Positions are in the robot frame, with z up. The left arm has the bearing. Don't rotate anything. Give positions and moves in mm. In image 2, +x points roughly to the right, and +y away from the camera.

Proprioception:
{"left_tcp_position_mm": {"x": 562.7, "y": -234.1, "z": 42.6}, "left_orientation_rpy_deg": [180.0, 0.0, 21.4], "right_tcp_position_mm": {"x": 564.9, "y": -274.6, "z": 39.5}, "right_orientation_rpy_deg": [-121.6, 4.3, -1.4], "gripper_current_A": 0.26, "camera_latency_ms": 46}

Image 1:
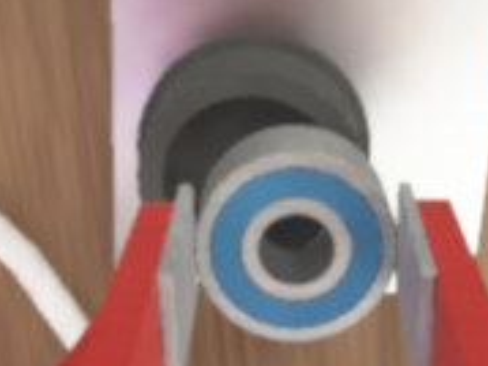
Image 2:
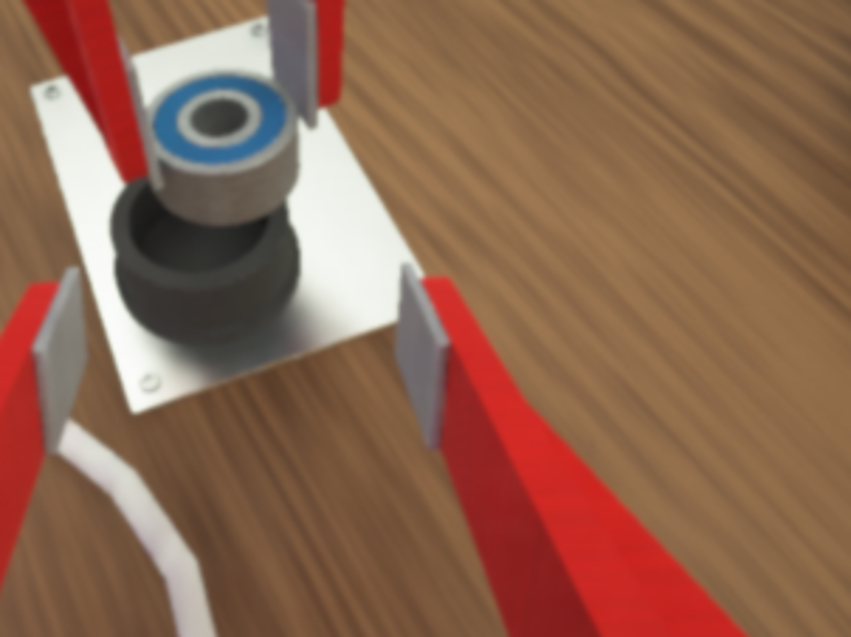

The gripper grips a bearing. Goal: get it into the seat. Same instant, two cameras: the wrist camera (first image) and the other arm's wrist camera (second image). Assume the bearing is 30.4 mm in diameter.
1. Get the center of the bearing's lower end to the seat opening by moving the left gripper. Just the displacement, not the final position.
{"x": -7.2, "y": -1.4, "z": -11.7}
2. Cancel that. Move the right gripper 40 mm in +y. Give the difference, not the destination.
{"x": 0.0, "y": 40.0, "z": 0.0}
